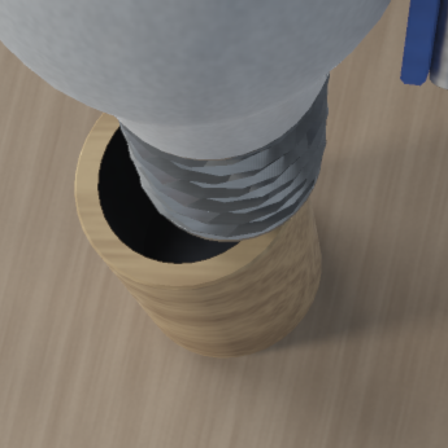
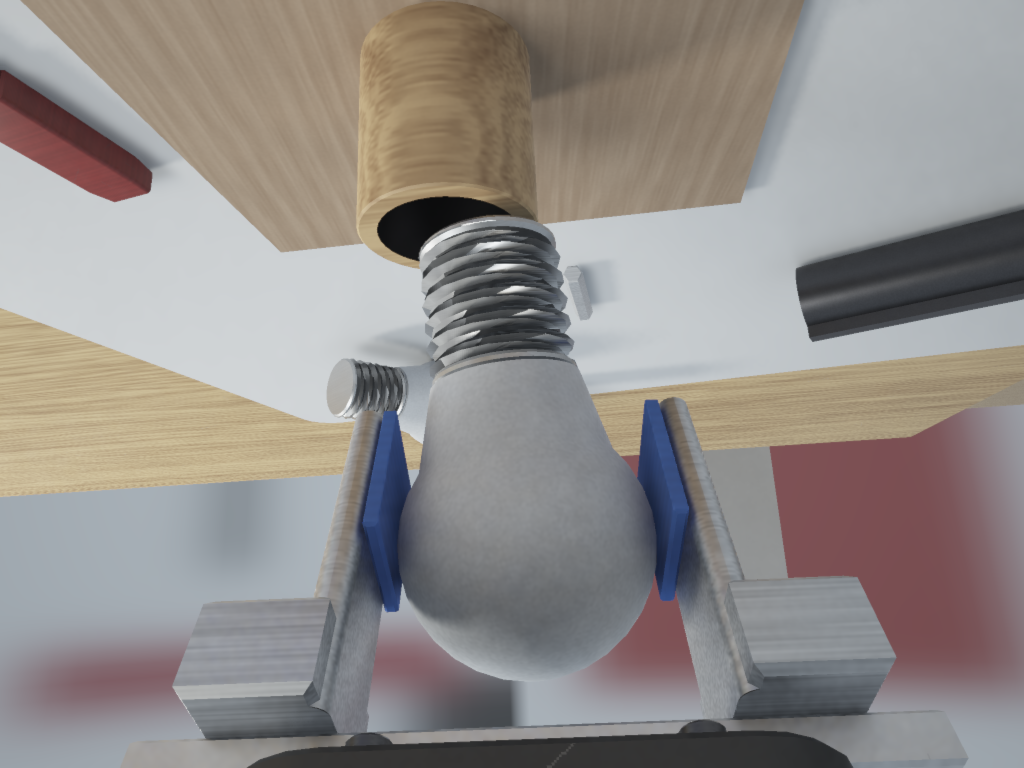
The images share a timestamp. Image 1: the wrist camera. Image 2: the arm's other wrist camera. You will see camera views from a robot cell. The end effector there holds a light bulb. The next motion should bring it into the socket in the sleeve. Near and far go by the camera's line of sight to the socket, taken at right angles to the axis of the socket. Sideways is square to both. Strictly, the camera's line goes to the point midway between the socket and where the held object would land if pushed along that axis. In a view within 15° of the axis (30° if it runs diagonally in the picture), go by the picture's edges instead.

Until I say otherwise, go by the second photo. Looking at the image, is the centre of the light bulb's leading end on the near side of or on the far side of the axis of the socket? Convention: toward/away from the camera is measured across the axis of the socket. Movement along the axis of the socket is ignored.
Near side
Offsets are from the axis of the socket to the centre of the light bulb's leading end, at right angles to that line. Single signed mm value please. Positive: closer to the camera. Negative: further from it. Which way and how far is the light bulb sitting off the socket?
2.3
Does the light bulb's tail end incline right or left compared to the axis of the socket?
Right
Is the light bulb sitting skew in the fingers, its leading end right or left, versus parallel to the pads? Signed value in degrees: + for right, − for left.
-5
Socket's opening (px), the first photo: [185, 175]
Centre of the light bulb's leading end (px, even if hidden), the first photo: [231, 156]
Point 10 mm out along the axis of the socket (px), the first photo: [169, 141]
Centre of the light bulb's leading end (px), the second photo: [487, 248]
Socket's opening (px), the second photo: [448, 233]
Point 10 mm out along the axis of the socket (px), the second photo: [449, 283]
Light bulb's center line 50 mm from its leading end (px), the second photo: [524, 523]
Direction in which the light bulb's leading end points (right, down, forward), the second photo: [-0.13, -0.95, 0.27]
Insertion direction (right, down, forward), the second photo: [-0.04, -0.96, 0.27]
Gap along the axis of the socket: 0.43 cm
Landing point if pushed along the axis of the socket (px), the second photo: [486, 227]
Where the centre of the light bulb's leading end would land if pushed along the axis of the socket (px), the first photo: [236, 170]
